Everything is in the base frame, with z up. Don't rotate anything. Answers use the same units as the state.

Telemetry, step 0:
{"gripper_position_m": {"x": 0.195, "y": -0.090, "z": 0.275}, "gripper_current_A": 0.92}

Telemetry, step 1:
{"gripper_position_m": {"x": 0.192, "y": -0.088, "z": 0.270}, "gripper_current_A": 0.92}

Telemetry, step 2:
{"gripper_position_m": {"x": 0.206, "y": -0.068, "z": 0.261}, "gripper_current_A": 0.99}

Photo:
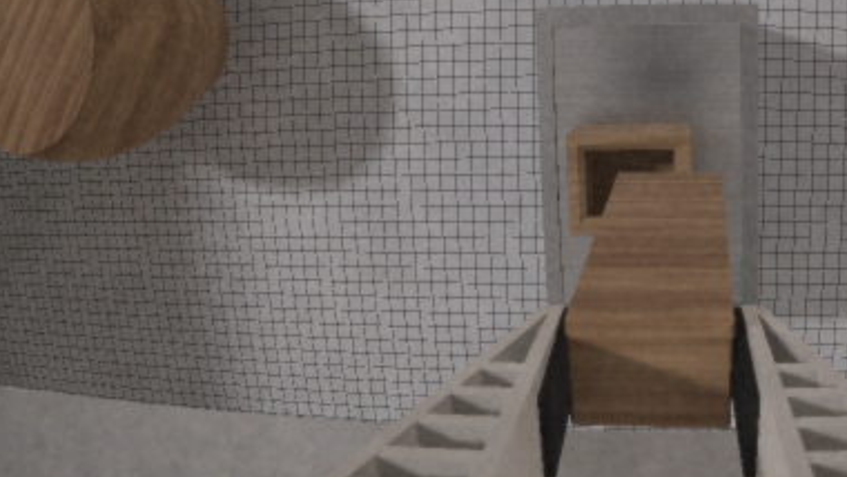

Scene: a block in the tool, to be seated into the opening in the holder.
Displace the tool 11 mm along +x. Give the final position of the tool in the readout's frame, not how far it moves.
{"x": 0.217, "y": -0.068, "z": 0.261}
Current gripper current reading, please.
0.99 A
